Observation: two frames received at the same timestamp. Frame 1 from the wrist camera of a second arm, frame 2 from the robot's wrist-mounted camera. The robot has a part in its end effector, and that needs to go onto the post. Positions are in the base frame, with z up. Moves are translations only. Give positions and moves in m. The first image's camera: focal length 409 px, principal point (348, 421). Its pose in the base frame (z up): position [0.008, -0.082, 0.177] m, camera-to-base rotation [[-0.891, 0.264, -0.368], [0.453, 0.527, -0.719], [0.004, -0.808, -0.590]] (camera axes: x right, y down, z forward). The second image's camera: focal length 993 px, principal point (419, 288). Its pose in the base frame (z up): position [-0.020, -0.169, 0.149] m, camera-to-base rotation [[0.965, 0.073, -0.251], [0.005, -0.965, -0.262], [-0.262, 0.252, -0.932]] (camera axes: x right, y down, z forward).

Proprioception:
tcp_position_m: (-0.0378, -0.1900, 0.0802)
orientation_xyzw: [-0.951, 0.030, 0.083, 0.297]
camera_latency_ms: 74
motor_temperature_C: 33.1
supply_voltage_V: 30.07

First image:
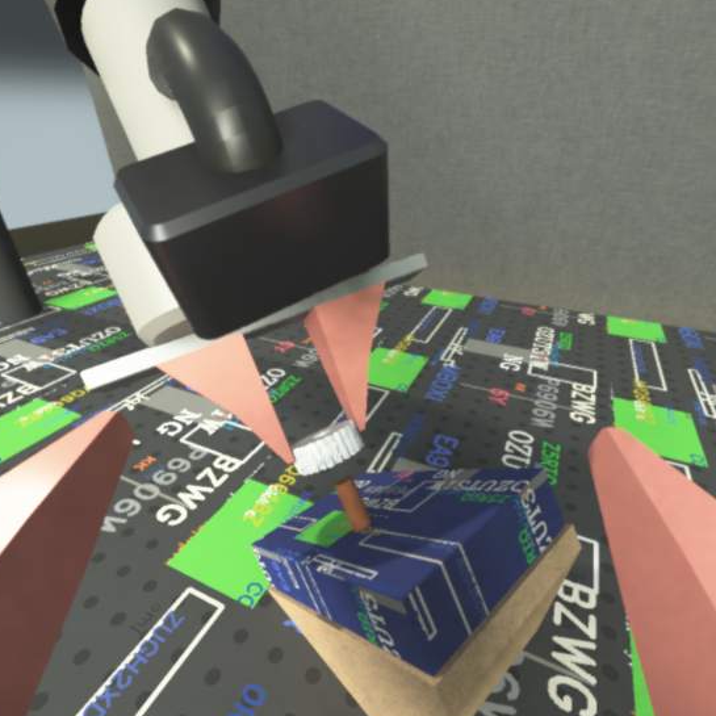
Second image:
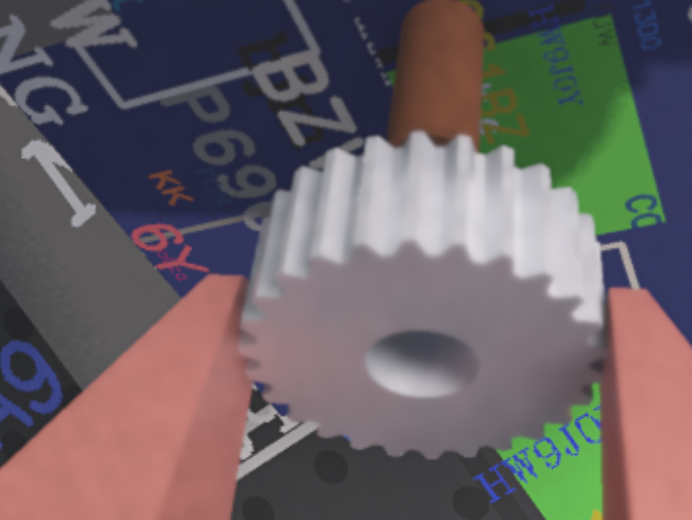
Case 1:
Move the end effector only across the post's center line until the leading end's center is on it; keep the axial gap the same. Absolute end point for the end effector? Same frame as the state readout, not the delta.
(-0.0380, -0.1889, 0.0810)
